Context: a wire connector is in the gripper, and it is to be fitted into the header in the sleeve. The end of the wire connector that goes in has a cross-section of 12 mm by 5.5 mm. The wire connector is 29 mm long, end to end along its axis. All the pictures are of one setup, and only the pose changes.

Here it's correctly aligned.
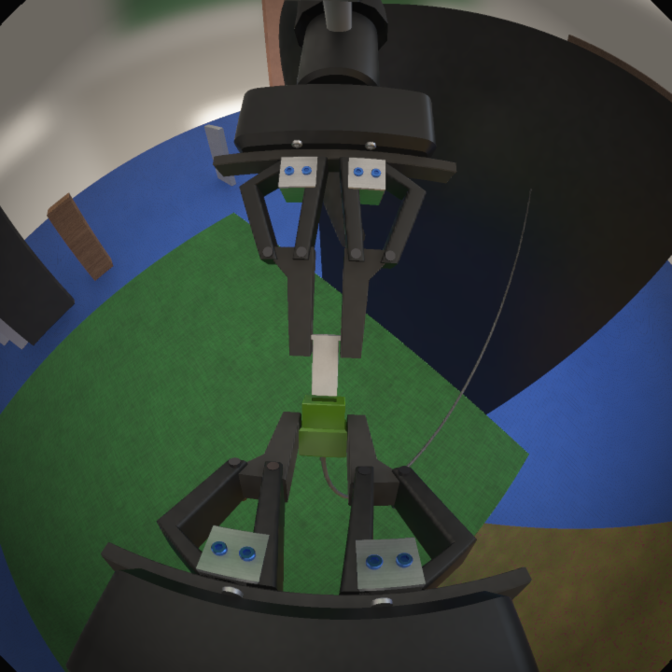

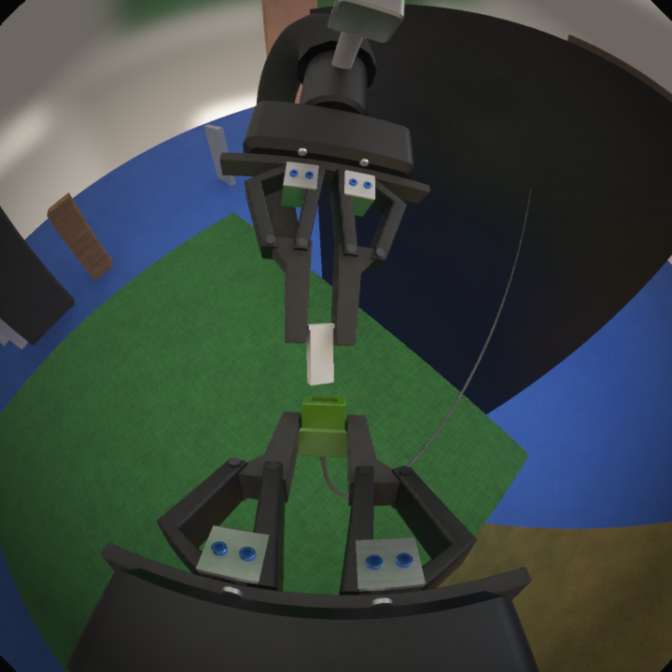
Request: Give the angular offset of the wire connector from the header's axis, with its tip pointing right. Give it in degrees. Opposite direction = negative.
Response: 3

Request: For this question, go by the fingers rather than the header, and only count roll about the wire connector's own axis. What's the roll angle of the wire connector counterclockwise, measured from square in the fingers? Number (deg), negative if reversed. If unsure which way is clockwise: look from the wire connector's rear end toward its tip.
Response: 14

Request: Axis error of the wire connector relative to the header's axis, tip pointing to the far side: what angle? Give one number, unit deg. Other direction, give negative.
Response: 2

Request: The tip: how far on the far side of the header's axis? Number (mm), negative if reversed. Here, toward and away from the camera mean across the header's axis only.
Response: 3

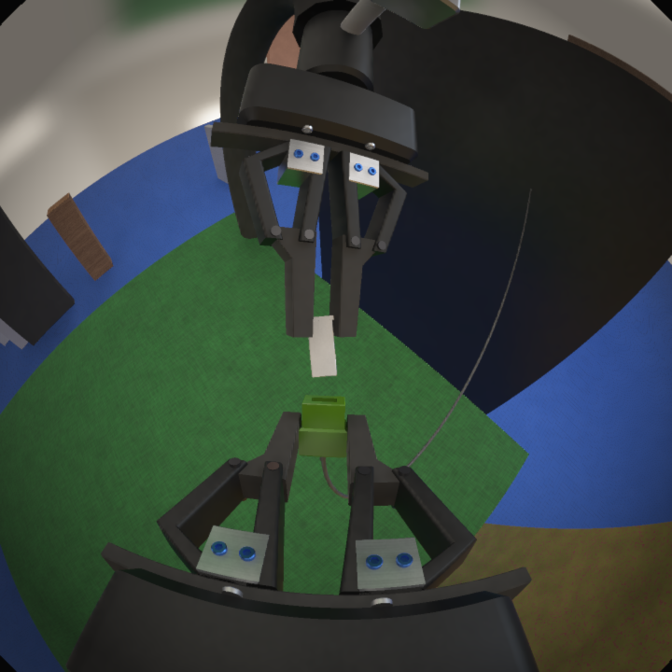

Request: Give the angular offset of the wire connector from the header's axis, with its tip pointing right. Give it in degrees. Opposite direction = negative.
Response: 7

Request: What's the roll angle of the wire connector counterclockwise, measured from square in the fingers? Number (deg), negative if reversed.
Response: -26

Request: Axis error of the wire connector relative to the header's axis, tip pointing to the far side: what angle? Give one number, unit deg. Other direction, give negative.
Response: -6

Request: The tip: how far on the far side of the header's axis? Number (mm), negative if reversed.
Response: 3

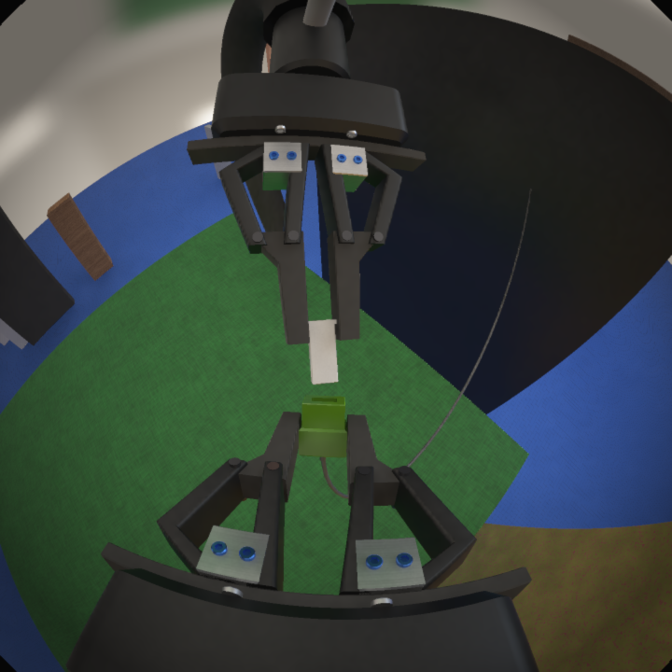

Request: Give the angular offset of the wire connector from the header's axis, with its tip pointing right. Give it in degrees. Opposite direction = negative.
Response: 6

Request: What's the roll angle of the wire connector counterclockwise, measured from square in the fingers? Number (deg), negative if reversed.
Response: -3

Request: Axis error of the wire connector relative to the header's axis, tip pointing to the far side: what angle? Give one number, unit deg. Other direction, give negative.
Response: -1

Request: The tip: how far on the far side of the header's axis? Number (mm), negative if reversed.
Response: -3

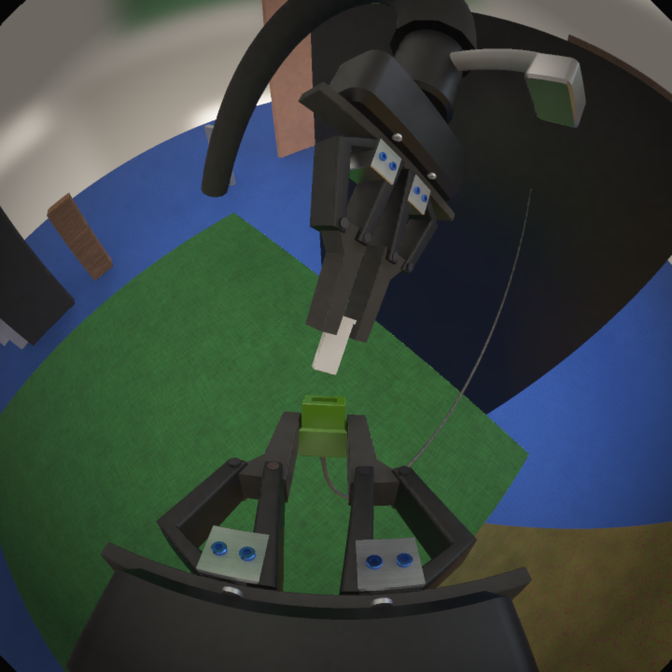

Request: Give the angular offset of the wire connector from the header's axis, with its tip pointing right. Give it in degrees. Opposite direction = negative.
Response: -16

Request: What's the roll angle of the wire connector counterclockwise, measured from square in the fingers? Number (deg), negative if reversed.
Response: -30

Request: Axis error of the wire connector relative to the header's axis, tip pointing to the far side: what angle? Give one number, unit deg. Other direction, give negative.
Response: 0

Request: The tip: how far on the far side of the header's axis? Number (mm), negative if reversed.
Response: 6

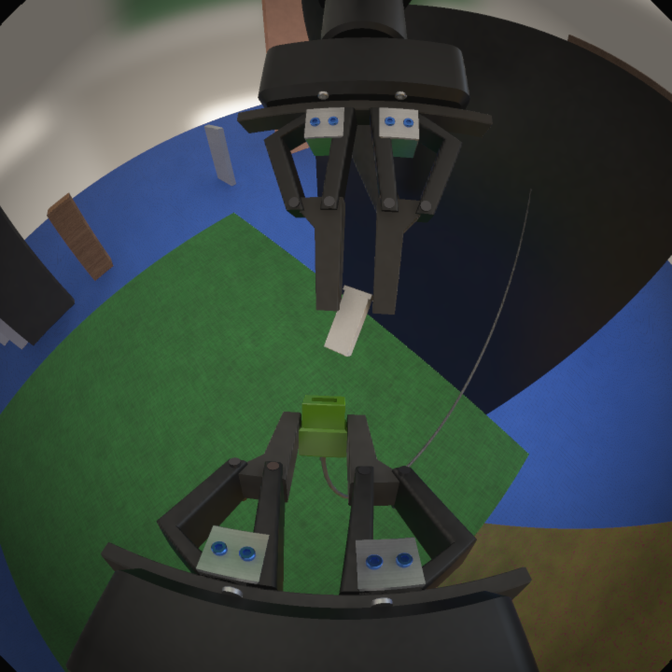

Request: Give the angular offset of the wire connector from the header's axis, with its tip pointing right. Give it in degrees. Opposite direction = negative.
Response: -18

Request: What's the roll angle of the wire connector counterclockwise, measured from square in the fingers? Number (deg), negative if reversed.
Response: -16

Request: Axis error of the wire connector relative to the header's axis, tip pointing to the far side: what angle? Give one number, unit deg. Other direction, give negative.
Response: 1

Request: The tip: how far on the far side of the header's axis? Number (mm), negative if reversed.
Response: -6

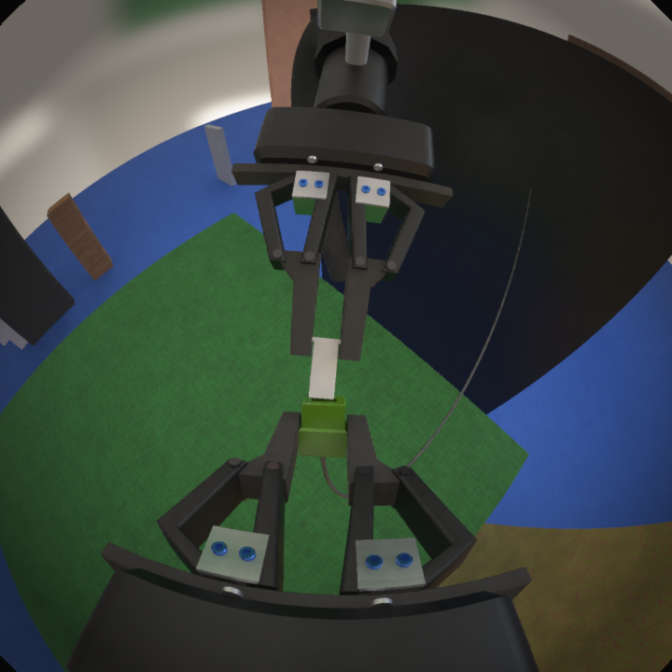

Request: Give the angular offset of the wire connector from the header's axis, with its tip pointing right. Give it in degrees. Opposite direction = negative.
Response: -3

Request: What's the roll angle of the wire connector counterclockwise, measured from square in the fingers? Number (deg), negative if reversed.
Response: 0

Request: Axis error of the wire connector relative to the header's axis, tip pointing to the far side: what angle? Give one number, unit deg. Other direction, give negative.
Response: -8

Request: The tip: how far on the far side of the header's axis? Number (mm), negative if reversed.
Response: 0

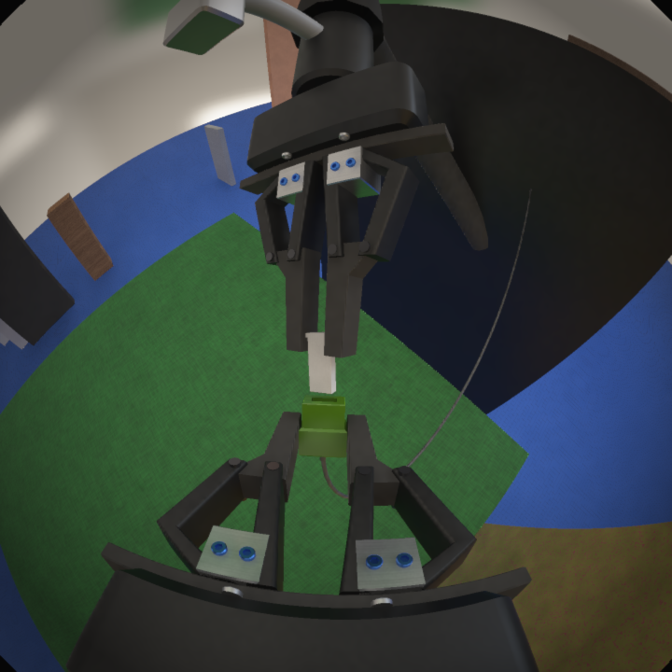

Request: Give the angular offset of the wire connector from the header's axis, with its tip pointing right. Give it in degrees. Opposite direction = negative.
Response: 4

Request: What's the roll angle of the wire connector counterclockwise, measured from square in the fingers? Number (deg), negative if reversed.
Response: 9

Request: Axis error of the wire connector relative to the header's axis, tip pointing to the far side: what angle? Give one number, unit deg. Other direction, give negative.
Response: 0

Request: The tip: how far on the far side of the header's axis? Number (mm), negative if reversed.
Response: 1
